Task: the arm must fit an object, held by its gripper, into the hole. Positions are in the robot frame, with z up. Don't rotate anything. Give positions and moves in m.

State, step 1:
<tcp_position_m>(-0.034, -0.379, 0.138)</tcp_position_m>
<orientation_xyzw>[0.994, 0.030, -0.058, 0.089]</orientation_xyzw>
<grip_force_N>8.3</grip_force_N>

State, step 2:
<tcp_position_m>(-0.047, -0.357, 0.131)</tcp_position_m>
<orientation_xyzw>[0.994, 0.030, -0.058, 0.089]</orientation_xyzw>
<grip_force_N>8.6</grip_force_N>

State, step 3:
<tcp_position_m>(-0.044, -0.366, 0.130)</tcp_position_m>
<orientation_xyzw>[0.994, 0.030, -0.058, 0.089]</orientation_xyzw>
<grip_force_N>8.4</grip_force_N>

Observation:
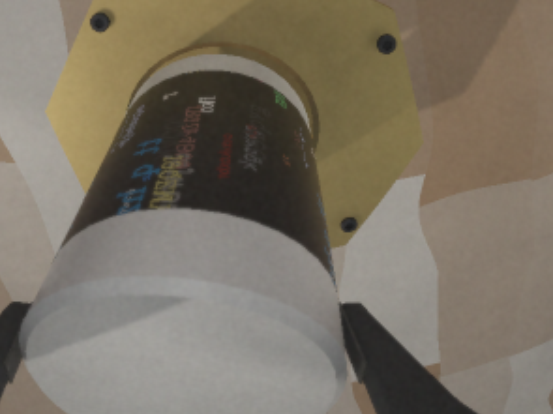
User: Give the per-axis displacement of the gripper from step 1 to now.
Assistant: (-0.010, 0.013, -0.008)
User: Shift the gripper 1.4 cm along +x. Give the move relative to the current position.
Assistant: (0.014, 0.000, 0.000)
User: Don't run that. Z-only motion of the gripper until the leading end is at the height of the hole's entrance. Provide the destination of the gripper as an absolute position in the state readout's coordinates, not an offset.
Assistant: (-0.044, -0.366, 0.127)
